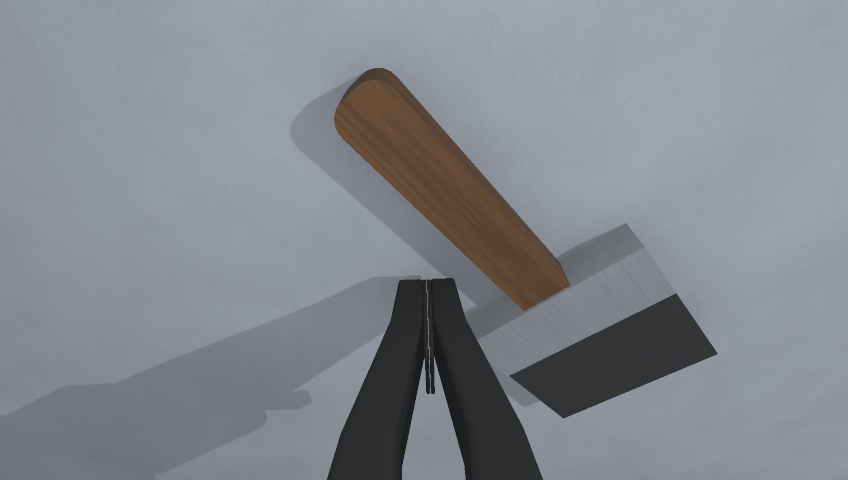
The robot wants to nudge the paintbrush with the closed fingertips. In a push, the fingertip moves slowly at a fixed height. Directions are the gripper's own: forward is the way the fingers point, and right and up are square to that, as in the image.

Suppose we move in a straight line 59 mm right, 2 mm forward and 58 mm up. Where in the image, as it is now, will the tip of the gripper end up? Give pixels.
[649, 129]

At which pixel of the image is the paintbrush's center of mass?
[557, 302]

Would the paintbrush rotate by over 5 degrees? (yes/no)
yes
